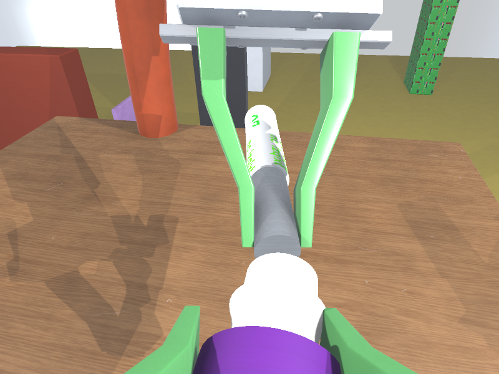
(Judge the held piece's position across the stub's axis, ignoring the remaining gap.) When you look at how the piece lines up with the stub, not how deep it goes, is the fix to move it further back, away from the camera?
Yes

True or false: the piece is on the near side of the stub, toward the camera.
True

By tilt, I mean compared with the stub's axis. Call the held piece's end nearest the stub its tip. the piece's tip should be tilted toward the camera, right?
yes

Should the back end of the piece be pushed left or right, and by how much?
Right, 11°
